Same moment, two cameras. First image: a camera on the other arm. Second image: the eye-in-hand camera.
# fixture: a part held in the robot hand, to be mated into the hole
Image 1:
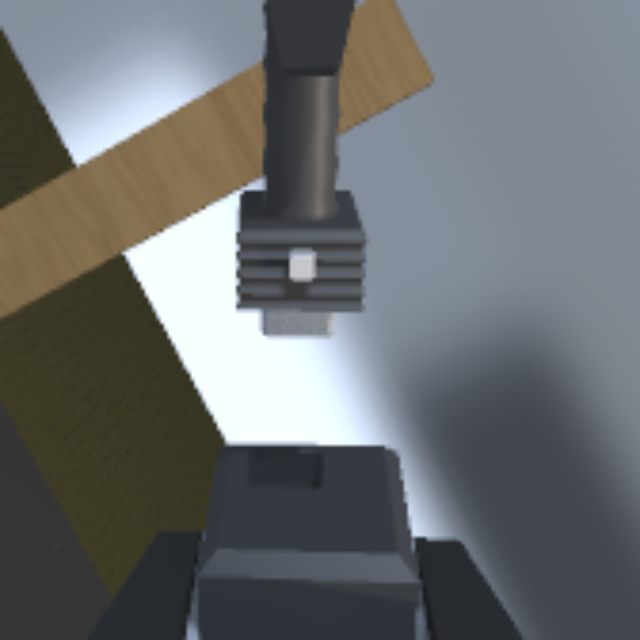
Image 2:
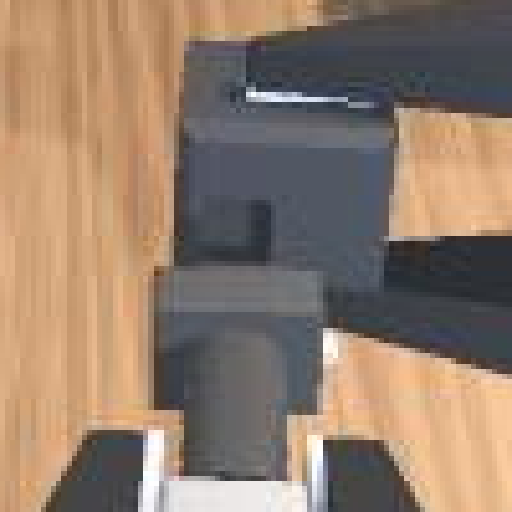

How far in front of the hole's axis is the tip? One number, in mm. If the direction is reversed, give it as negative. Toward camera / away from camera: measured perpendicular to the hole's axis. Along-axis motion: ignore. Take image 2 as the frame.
1.6

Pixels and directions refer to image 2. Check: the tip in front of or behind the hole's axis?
in front

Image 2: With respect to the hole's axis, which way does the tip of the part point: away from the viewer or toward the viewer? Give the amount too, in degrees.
away, 1°

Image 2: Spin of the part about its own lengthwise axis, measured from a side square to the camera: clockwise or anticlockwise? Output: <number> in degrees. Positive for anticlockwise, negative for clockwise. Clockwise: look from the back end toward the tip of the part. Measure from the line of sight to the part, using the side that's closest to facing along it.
0
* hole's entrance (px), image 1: [284, 467]
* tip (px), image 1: [296, 323]
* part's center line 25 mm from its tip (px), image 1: [300, 127]
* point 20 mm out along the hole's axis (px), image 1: [283, 331]
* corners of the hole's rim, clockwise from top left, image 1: [248, 448], [321, 450], [322, 488], [244, 486]
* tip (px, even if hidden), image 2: [236, 299]
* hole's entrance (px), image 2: [235, 232]
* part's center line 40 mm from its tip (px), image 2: [233, 499]
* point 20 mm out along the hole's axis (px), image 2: [234, 305]
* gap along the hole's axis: 21.2 mm
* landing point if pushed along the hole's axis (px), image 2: [237, 222]
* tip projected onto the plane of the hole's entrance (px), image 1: [296, 469]
